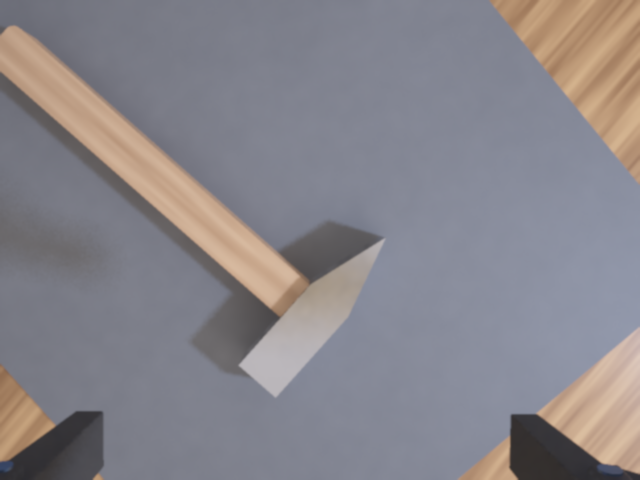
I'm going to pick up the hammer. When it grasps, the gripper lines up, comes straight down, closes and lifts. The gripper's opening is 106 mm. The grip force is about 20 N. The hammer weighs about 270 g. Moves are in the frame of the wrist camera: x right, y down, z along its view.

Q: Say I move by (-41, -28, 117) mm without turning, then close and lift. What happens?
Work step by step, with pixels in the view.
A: Open fingertips: (108, 290) and (339, 293)
Their height above the table: 4 mm
Way in: a finger hits the hammer at (342, 281).
Answer: A finger hits the hammer on the way in.

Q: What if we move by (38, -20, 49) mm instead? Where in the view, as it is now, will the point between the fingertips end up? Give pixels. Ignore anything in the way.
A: (420, 332)

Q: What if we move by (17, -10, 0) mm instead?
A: (373, 402)

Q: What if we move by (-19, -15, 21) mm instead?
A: (247, 367)
